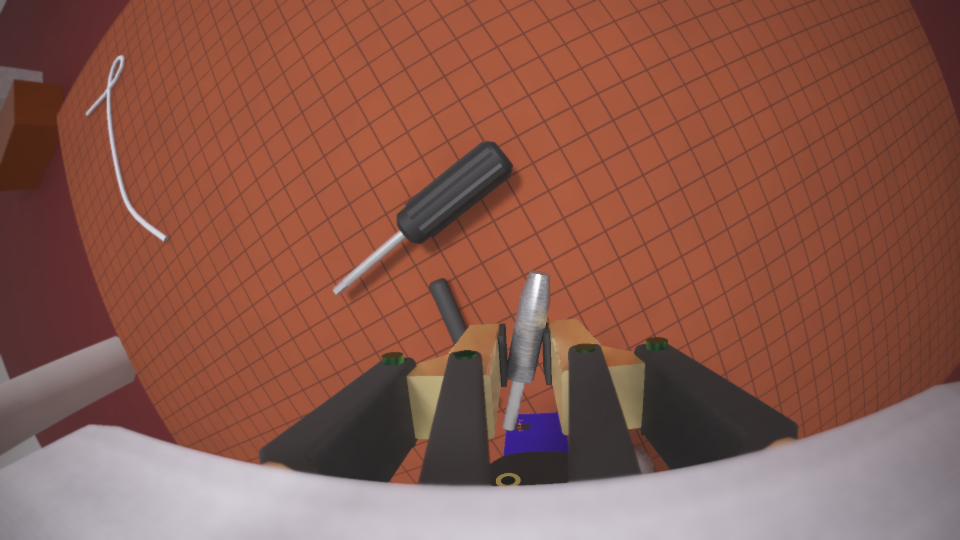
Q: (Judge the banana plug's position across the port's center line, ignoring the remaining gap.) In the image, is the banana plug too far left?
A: No
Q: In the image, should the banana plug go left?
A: Yes
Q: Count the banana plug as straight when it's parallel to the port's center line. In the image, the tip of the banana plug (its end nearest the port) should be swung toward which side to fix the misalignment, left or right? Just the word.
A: right
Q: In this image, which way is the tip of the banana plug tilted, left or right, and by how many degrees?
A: Left, 13 degrees
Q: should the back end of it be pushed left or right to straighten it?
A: left
